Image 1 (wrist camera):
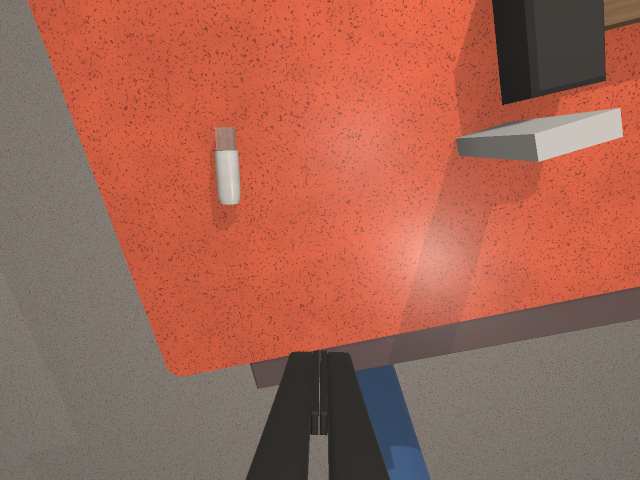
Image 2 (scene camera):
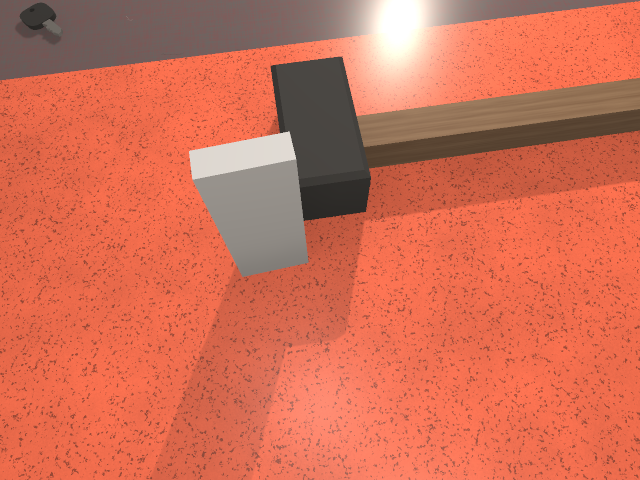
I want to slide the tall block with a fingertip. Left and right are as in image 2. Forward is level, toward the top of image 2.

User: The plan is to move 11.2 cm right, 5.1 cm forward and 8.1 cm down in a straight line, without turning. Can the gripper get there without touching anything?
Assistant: No
